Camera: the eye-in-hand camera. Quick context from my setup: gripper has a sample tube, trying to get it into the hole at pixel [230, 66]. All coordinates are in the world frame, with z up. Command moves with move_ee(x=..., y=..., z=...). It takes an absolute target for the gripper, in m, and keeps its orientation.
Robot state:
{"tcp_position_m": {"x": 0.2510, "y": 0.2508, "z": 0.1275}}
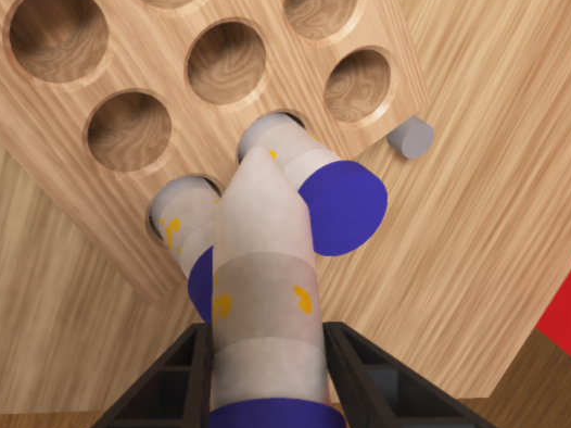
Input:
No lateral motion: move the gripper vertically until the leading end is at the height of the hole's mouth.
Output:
move_ee(x=0.2510, y=0.2508, z=0.0906)
